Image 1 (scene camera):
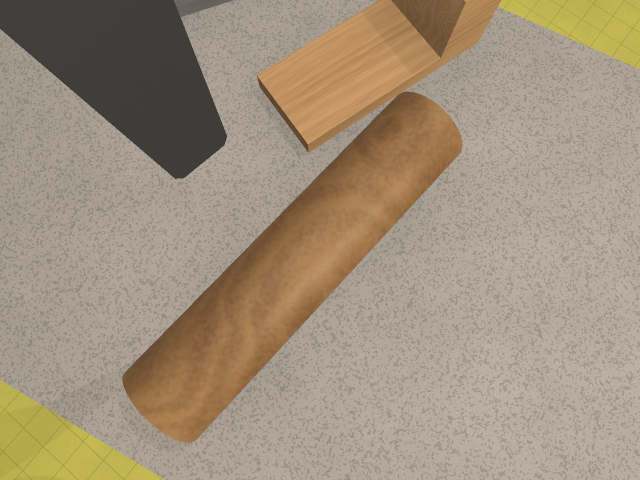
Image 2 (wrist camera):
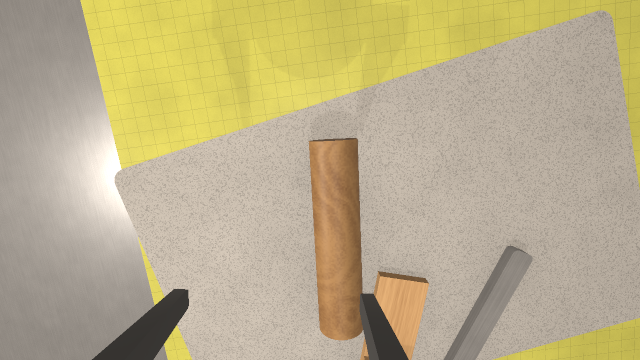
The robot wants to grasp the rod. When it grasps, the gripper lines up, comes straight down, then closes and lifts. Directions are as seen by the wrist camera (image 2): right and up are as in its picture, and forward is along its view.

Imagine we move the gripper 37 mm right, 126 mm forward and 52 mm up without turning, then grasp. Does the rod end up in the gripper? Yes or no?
Yes

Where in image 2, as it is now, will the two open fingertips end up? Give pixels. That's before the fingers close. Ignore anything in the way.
(291, 183) and (383, 186)

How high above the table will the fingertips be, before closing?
5 mm

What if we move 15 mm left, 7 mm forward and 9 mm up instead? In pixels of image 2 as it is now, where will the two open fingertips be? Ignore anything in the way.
(165, 272) and (328, 276)

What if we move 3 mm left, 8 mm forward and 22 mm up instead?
(189, 247) and (351, 251)

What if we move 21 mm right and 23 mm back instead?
(217, 318) and (418, 322)

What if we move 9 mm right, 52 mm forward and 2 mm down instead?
(236, 270) and (362, 273)
